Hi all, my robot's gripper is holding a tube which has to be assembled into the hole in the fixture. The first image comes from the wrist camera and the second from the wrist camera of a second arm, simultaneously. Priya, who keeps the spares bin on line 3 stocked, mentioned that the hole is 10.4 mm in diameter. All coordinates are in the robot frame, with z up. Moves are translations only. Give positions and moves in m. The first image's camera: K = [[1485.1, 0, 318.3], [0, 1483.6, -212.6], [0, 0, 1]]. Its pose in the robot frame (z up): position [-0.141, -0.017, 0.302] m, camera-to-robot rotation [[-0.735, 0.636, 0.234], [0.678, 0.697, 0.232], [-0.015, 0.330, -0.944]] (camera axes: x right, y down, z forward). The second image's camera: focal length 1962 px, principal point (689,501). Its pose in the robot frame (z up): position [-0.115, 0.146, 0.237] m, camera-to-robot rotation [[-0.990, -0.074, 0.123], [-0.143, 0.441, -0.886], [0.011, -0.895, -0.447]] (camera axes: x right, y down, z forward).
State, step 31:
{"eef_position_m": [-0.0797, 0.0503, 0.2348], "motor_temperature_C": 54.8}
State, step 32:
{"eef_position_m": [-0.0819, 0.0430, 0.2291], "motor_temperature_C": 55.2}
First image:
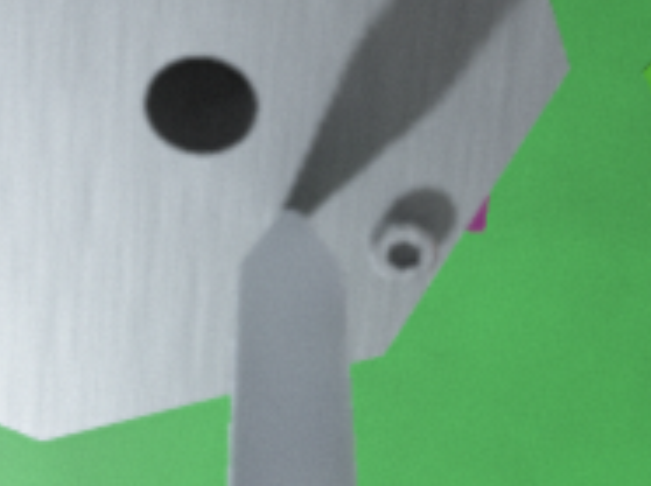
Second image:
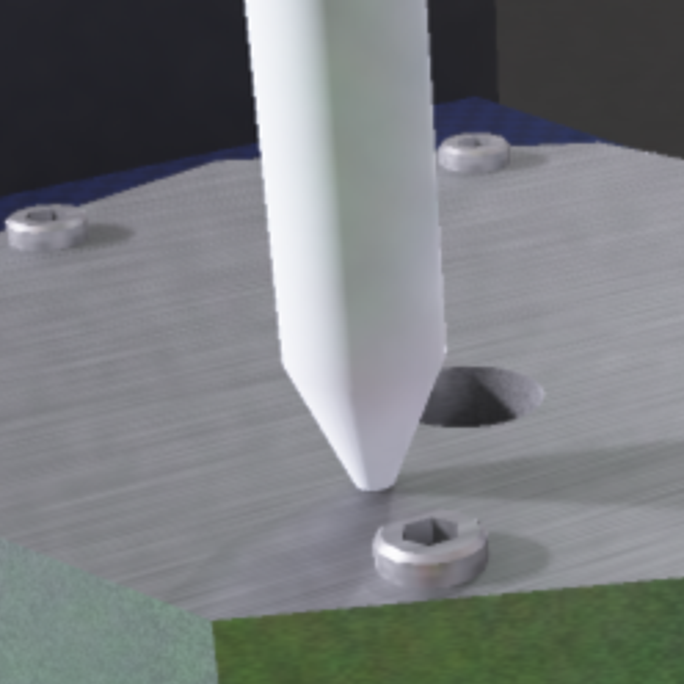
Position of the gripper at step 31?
[-0.0797, 0.0503, 0.2348]
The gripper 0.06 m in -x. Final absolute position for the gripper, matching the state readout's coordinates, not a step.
[-0.1419, 0.0430, 0.2291]
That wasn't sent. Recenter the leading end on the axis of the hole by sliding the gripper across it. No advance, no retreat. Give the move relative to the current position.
[-0.0022, -0.0142, 0.0000]
